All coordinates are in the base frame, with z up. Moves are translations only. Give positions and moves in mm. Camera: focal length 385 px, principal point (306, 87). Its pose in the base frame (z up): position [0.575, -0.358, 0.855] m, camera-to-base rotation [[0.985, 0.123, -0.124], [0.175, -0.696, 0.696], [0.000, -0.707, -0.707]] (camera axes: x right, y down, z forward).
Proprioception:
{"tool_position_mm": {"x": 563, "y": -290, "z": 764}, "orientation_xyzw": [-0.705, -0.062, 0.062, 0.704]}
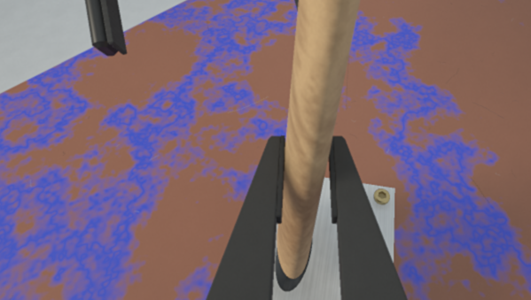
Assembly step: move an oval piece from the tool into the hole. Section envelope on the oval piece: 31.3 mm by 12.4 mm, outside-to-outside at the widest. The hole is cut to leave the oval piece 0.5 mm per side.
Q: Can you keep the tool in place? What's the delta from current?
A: {"x": 0, "y": 0, "z": 0}
